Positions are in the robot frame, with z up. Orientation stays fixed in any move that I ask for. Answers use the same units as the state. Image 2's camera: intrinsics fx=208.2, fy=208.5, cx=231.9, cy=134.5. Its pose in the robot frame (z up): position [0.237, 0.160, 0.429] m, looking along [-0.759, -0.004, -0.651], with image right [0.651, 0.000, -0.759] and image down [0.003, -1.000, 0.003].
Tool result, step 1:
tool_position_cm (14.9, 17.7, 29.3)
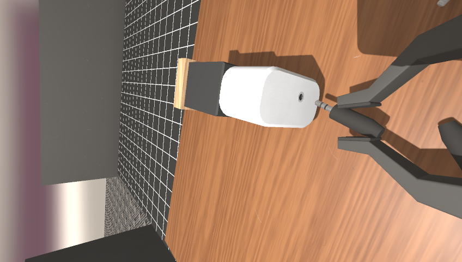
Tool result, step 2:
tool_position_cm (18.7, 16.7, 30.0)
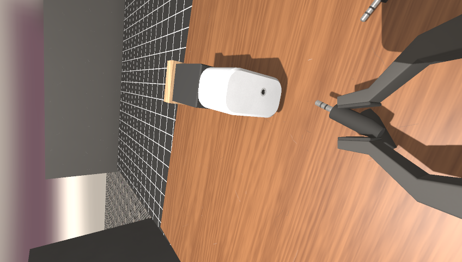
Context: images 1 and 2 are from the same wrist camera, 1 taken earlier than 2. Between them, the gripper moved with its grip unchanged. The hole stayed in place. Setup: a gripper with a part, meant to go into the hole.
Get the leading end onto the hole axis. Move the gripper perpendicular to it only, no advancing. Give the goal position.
(18.7, 16.9, 30.5)
